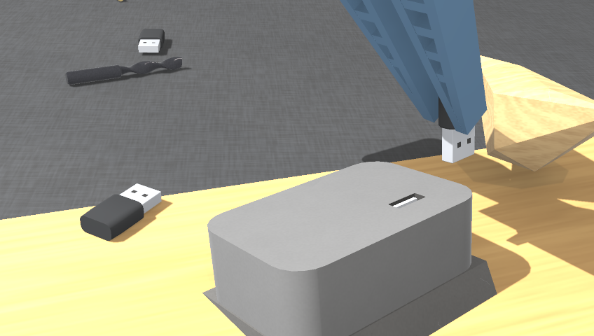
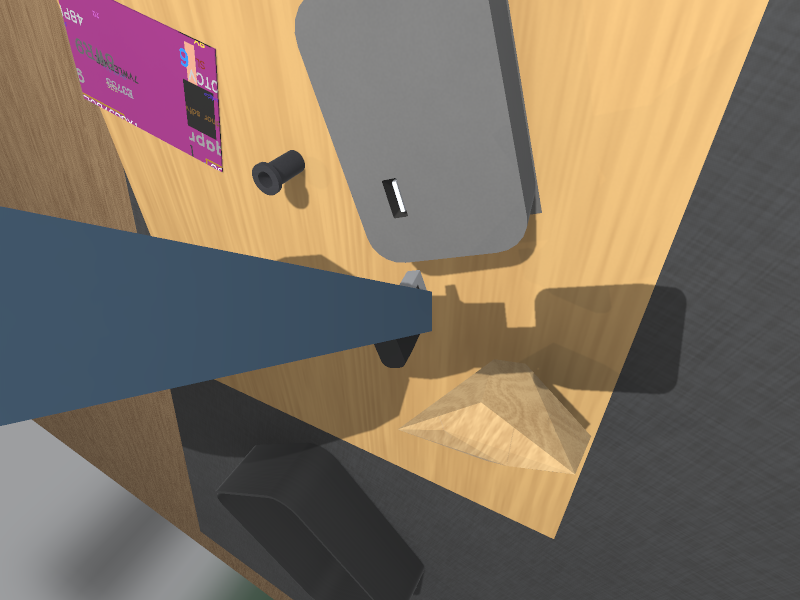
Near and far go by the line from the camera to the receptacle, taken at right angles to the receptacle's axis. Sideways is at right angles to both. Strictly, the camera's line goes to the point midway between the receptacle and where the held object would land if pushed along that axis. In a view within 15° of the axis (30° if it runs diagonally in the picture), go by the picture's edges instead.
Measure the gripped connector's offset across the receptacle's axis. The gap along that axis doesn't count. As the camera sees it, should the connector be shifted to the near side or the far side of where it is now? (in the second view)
the near side
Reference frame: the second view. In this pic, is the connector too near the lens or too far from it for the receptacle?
Too far
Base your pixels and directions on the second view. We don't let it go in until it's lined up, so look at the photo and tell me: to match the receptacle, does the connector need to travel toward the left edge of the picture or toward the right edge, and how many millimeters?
Toward the left edge, 20 mm
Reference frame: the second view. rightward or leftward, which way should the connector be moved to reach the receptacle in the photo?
leftward
